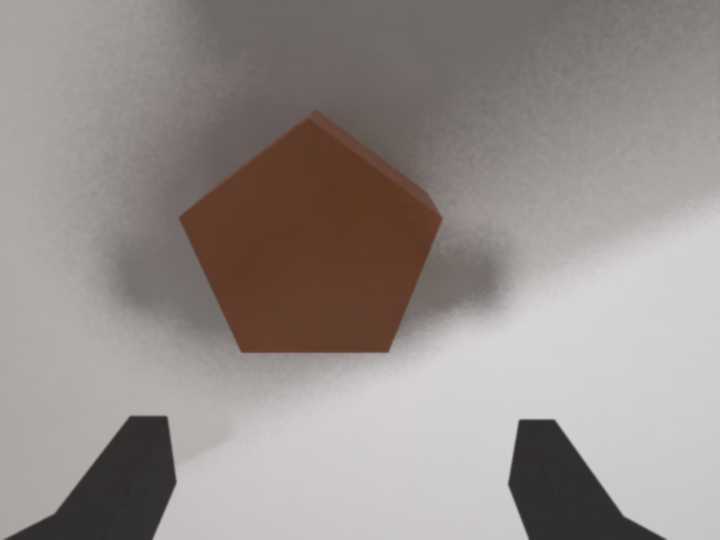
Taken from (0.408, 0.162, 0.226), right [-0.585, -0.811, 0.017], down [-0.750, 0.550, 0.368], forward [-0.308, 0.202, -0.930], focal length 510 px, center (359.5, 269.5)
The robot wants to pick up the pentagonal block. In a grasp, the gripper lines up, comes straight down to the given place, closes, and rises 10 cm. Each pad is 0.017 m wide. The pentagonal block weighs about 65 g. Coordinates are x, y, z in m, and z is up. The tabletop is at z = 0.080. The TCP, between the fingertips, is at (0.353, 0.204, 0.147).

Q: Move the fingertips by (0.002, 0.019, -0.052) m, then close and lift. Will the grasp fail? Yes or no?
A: Yes

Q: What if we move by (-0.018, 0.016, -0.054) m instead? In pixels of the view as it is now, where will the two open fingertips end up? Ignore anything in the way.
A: (232, 389) and (445, 391)

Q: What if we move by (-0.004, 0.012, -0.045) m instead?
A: (202, 367) and (435, 370)

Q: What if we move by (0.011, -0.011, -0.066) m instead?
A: (244, 258) and (462, 262)

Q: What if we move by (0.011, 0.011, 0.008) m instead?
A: (69, 470) and (444, 472)

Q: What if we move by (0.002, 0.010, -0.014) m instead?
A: (154, 420) and (451, 423)

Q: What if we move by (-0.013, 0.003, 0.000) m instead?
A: (207, 500) and (531, 501)
